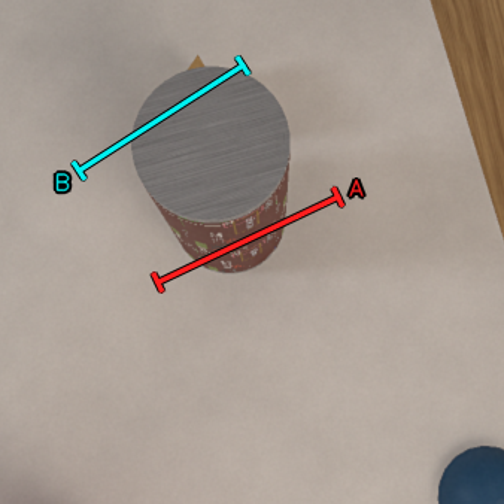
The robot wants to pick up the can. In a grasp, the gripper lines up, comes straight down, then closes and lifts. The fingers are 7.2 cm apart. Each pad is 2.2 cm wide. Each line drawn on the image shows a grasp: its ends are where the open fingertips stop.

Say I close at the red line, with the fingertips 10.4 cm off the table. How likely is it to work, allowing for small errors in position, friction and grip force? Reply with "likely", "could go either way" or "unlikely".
unlikely
